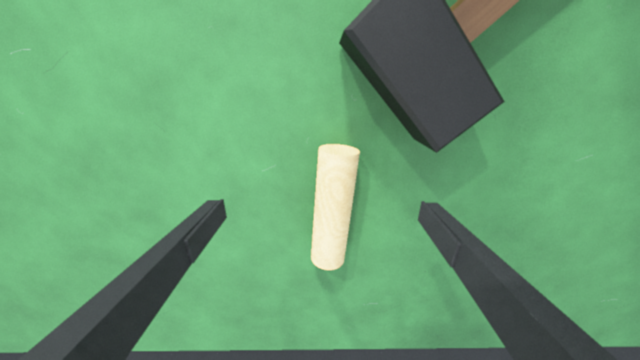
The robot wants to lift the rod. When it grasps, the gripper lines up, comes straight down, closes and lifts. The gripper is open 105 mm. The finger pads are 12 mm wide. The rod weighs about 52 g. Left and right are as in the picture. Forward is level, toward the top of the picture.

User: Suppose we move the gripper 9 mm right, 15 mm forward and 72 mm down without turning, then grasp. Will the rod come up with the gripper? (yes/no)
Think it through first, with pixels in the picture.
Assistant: Open fingertips: (269, 147) and (398, 148)
Their height above the table: 9 mm
Way in: clear.
The fingers overlap it by 23 mm from their tips.
Width at the pads: 31 mm
Once gripped, the pads press on it head-on.
Weight: about 52 g
Center of mass: (332, 209), 53 mm horizontally from the middle of where it's gripped
The pads can hold that.
Answer: yes
